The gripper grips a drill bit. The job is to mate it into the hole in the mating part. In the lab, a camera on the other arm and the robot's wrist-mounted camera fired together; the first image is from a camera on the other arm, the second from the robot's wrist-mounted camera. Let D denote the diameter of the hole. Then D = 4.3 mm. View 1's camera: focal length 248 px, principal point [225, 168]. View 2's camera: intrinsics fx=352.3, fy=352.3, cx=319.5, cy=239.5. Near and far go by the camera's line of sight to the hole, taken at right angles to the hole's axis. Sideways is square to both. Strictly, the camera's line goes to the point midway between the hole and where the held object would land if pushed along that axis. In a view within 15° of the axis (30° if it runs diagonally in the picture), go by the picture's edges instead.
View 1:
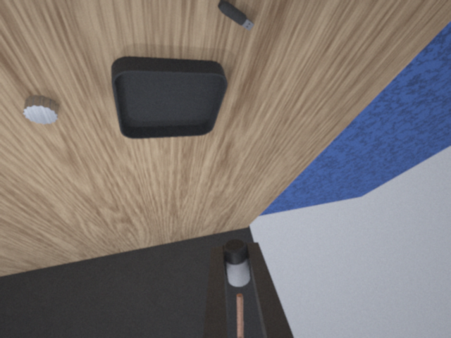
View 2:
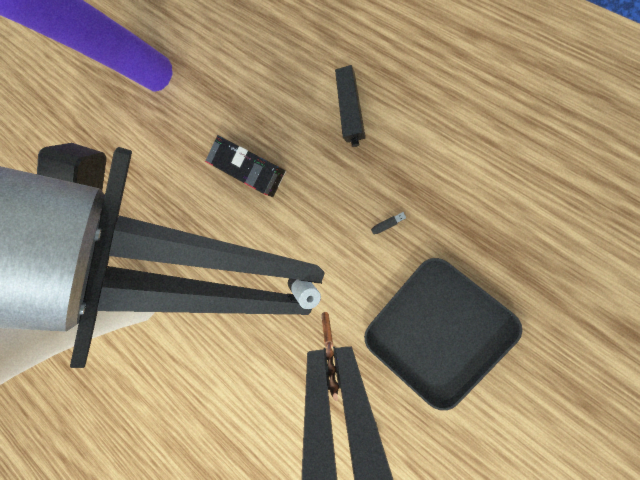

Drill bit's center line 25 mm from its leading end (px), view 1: [240, 334]
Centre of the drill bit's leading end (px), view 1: [239, 294]
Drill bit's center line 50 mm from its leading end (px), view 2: [333, 383]
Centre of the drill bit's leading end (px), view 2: [325, 314]
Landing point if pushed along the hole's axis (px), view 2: [315, 301]
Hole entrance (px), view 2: [310, 299]
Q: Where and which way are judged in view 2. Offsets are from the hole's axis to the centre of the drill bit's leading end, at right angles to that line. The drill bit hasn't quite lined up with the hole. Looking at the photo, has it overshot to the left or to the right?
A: It has overshot to the right.
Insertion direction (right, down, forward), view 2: [-0.36, -0.31, 0.88]
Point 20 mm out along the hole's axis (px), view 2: [323, 317]
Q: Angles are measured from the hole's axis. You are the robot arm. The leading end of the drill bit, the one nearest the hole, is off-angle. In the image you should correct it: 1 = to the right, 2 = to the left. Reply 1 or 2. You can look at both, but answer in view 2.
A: 2
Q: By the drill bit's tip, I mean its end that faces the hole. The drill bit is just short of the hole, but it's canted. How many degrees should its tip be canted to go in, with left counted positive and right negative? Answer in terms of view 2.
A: +15°
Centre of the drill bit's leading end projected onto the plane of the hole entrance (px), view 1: [237, 275]
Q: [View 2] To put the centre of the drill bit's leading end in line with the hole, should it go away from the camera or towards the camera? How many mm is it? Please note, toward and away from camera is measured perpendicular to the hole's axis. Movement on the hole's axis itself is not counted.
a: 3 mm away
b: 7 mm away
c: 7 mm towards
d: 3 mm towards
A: d
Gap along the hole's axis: 15 mm
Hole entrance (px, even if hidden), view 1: [239, 279]
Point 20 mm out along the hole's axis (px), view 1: [242, 305]
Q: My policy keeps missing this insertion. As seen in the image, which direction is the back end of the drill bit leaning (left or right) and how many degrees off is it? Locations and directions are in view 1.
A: Left, 7 degrees
